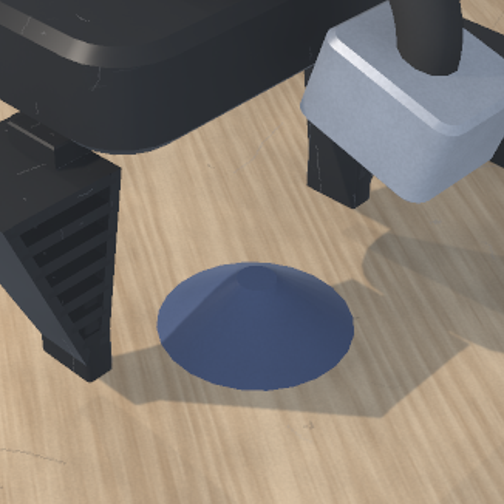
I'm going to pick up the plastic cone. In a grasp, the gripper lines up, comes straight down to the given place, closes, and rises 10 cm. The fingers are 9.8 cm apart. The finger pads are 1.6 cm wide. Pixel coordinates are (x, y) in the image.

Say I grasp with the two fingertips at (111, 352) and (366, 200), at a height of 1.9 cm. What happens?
The fingers miss it, and close on air.
